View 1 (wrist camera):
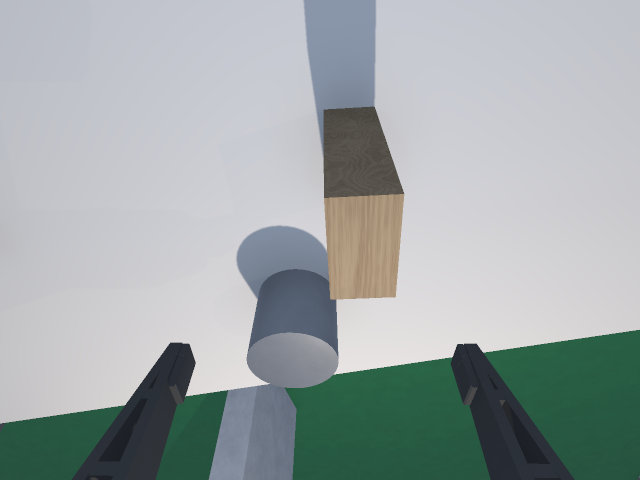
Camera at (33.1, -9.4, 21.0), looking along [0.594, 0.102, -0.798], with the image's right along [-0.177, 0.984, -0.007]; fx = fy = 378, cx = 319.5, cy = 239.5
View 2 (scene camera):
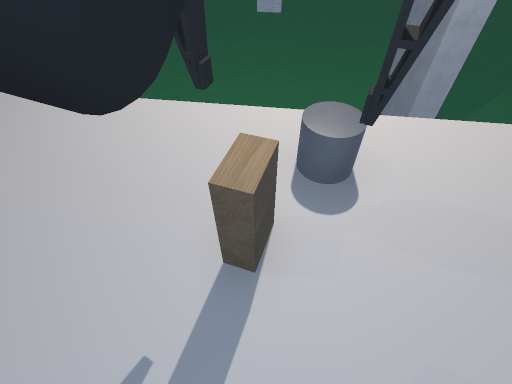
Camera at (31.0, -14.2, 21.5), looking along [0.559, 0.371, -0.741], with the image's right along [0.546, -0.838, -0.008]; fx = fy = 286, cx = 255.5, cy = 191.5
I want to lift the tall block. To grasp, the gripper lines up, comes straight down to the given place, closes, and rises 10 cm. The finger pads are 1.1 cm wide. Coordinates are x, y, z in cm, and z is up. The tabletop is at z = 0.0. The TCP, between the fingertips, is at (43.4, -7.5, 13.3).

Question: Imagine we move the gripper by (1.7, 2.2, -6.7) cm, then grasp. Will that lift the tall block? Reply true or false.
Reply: false

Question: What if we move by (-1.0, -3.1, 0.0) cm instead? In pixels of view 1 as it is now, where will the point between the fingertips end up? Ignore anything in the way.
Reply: (228, 321)

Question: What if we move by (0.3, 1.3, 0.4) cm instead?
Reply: (358, 373)

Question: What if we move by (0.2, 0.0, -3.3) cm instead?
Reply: (321, 287)
